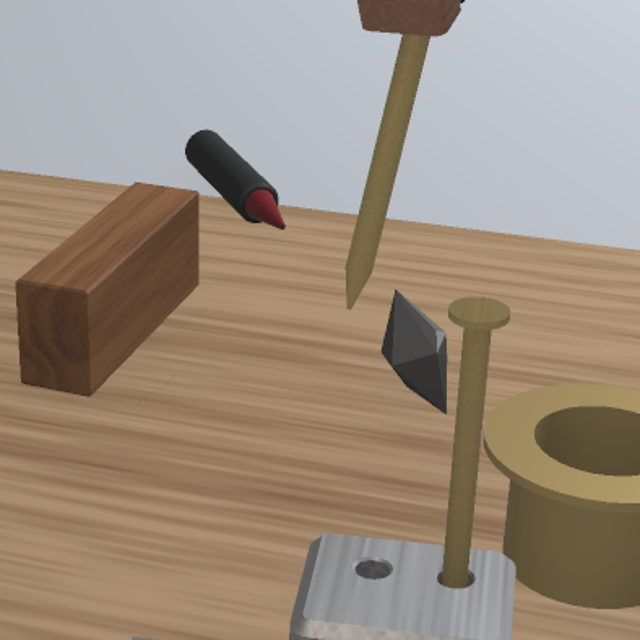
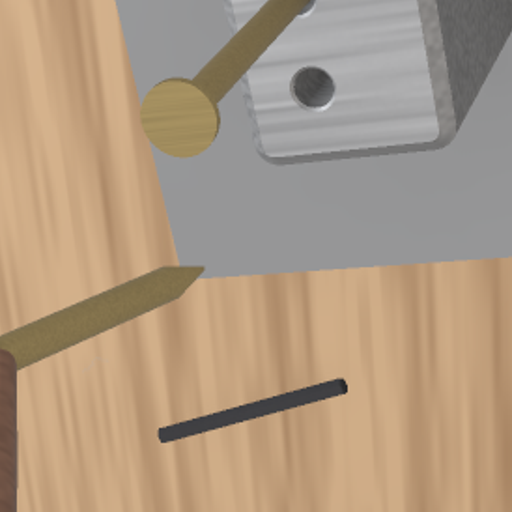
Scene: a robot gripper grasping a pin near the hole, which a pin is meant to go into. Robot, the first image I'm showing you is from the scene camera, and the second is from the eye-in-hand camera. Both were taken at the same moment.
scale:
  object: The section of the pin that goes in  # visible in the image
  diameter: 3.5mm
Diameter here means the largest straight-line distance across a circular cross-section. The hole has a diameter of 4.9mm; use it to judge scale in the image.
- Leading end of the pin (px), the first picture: (348, 309)
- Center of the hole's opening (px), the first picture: (372, 567)
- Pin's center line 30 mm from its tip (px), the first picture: (406, 77)
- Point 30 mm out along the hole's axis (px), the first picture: (384, 375)
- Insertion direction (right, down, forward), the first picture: [0.00, 0.87, 0.49]
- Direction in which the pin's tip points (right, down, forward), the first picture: [-0.22, 0.95, 0.21]
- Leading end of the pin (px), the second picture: (202, 268)
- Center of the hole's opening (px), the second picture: (313, 89)
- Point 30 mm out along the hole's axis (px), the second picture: (236, 187)
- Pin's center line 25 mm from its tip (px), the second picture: (29, 344)
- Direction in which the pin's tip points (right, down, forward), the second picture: [0.66, -0.30, 0.68]
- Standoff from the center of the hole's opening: 37.9 mm
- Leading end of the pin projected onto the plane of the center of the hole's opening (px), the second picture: (303, 133)
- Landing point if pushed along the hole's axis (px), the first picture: (336, 555)
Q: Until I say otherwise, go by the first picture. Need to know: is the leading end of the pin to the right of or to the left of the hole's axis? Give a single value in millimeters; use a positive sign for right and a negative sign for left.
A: -5.1
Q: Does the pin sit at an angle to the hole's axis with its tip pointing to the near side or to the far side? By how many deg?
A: Near side, 18°
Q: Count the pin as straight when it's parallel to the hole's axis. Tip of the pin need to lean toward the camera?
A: No
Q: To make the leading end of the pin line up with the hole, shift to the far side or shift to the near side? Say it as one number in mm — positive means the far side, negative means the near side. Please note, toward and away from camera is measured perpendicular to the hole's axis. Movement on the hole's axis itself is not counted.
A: -2.6
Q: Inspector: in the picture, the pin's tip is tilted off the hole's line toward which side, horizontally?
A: Left
